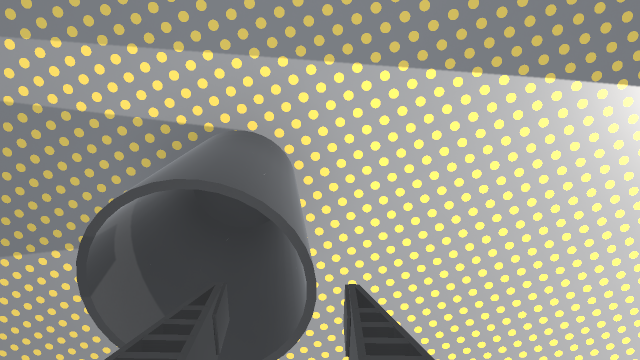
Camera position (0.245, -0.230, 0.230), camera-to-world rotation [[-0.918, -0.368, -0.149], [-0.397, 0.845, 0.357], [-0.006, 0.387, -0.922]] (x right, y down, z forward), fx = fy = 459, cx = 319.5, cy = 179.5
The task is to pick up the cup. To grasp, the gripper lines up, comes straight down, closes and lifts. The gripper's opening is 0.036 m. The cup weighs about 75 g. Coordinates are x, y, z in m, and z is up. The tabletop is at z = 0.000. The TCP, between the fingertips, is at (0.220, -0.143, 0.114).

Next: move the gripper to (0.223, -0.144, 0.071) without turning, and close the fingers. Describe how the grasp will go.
It's held firmly, and lifts cleanly.

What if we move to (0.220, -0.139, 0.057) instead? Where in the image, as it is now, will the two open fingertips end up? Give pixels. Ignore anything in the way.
(250, 224) and (334, 225)

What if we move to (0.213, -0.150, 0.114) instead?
(256, 290) and (373, 292)
